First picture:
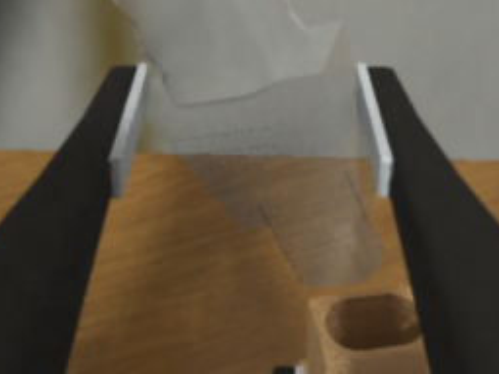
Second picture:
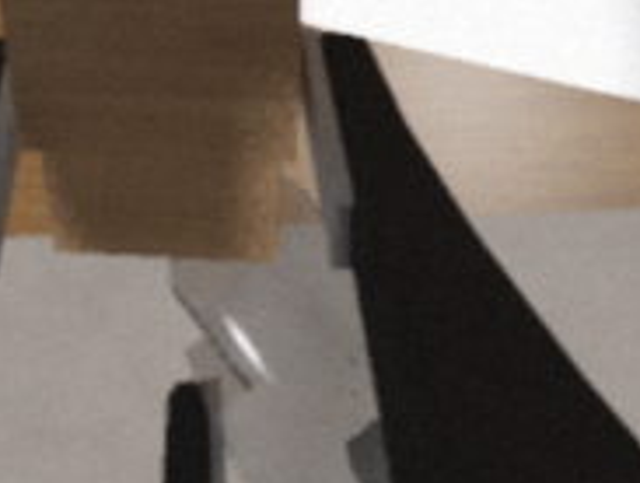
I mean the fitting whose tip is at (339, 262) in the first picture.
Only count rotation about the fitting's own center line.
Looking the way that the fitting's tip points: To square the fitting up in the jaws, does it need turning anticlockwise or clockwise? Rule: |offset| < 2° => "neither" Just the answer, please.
anticlockwise
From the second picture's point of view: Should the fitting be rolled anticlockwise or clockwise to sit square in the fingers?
clockwise
